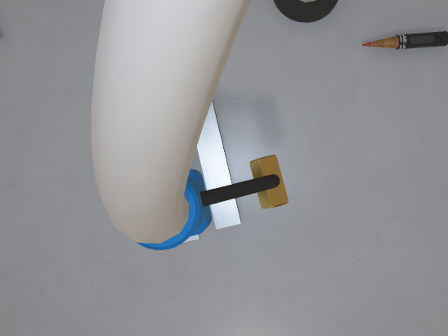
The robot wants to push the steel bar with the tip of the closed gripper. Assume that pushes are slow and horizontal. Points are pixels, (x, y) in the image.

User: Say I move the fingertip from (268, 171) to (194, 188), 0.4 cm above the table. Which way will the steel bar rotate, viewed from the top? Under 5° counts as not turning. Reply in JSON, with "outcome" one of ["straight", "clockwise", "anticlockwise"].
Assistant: {"outcome": "clockwise"}
